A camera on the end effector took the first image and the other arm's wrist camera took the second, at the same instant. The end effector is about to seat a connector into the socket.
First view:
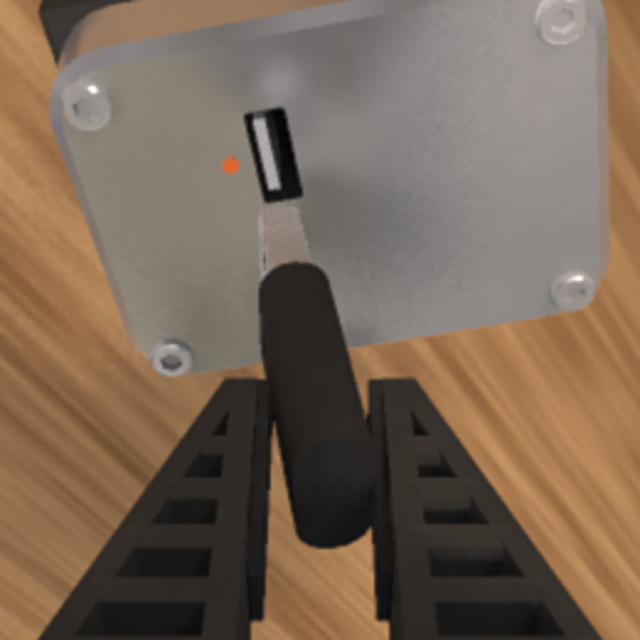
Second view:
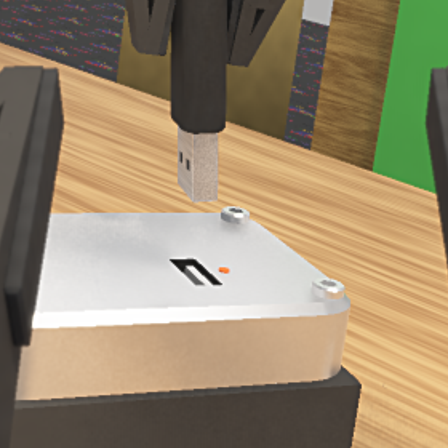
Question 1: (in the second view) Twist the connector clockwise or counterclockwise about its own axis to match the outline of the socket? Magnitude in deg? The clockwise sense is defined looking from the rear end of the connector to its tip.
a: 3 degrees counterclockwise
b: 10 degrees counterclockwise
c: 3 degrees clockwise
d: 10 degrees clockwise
b
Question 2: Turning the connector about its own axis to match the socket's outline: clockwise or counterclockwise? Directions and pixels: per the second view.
Counterclockwise
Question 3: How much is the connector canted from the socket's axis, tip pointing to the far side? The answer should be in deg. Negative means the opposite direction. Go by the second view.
-1
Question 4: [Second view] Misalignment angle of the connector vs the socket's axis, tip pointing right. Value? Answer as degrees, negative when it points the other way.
7
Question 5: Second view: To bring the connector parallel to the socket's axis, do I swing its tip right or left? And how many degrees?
Left, 7 degrees
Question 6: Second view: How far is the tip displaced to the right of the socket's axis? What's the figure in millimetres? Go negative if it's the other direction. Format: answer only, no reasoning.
-1.6
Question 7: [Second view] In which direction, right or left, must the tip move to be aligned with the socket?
Right
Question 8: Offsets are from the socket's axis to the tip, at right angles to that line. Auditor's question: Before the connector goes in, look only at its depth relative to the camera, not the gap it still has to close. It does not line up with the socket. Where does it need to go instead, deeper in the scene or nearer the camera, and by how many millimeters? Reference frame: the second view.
Nearer the camera, 4.7 mm
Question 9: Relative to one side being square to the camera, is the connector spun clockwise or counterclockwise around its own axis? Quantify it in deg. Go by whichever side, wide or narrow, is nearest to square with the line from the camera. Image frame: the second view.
Counterclockwise, 13 degrees
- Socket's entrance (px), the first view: (274, 156)
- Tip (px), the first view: (278, 250)
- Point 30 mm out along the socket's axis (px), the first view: (278, 306)
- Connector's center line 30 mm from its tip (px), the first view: (320, 434)
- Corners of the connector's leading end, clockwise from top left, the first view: (257, 208), (297, 204), (298, 289), (261, 293)
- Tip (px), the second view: (197, 192)
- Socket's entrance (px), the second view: (195, 271)
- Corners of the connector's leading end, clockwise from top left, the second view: (177, 184), (202, 182), (218, 201), (192, 202)
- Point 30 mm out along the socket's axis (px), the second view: (219, 101)
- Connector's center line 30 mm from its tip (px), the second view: (198, 19)
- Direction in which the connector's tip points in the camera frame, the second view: [-0.01, 0.98, 0.19]
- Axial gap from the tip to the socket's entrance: 12.6 mm
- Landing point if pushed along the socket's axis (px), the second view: (187, 261)
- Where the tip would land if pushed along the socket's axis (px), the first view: (277, 192)
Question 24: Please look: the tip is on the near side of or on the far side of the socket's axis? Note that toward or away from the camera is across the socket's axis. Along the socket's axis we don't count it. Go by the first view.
Far side
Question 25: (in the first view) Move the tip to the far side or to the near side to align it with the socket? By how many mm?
Near side, 5.0 mm
